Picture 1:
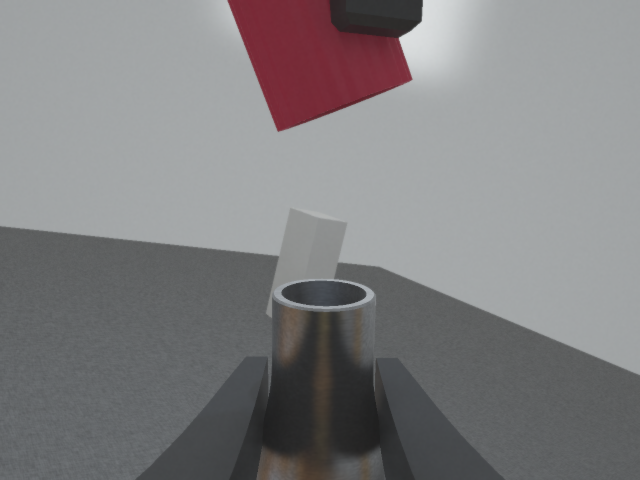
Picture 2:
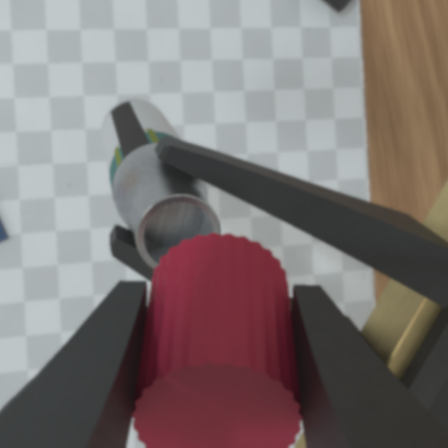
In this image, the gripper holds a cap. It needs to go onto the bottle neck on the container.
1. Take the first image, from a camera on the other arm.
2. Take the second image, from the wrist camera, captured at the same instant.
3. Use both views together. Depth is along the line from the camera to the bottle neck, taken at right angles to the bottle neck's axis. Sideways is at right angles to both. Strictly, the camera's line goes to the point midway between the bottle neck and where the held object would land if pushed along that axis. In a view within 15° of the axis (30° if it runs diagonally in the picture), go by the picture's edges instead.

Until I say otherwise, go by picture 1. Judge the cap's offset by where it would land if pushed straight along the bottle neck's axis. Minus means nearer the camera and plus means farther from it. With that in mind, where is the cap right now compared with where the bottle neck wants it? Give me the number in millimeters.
-1.3 mm

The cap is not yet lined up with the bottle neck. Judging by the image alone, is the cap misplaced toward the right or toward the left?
Toward the right

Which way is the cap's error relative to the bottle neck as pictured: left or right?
Right

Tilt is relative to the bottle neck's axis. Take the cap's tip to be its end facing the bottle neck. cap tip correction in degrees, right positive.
-22

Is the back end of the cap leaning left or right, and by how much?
Left, 22°
